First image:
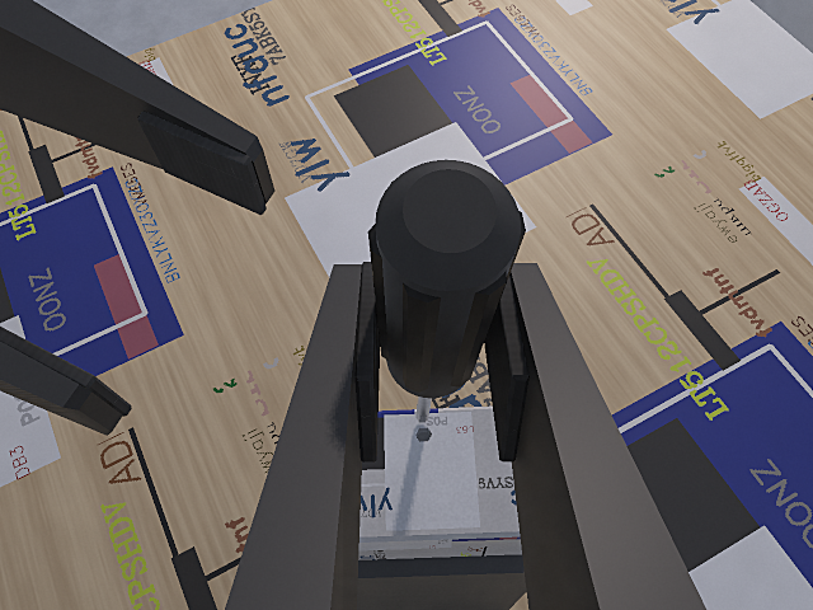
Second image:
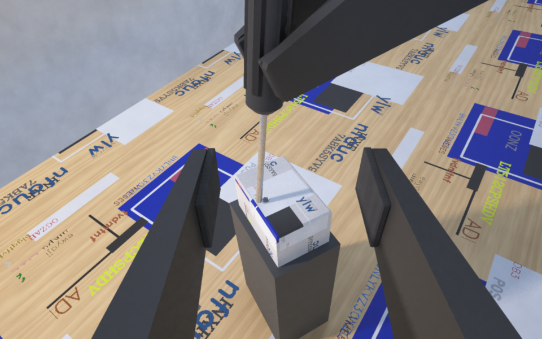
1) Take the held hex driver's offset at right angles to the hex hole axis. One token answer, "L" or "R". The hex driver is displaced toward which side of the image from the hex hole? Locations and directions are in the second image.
L
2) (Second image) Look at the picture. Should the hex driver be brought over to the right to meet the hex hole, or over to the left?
right
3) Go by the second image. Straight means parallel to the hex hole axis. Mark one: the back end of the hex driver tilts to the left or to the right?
right
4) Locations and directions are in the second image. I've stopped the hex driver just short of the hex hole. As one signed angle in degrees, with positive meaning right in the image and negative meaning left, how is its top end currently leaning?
7°
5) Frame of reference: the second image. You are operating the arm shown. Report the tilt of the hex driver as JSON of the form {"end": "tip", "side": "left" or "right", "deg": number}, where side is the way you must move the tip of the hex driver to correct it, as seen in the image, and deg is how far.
{"end": "tip", "side": "right", "deg": 7}
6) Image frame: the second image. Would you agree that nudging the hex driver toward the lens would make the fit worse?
Yes
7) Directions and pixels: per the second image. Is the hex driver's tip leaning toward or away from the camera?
It's leaning toward the camera.
